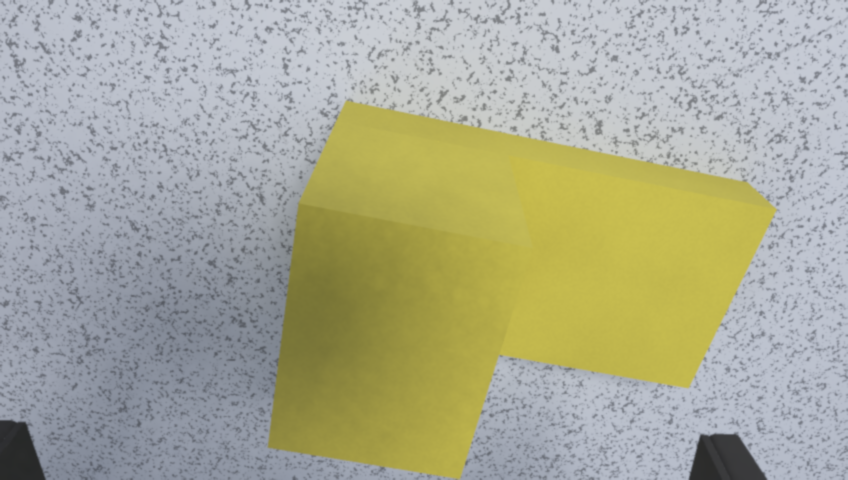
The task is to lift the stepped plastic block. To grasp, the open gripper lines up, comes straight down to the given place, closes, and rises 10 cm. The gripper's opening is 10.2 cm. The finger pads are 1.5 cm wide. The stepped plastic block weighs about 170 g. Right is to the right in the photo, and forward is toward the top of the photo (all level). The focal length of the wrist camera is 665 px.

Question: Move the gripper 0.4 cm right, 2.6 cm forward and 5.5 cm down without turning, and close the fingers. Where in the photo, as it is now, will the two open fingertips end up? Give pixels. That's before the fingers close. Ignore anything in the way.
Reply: (165, 175) and (646, 181)

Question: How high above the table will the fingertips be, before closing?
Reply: 3.0 cm

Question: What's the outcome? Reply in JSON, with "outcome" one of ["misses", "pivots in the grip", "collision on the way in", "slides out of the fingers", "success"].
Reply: {"outcome": "success"}
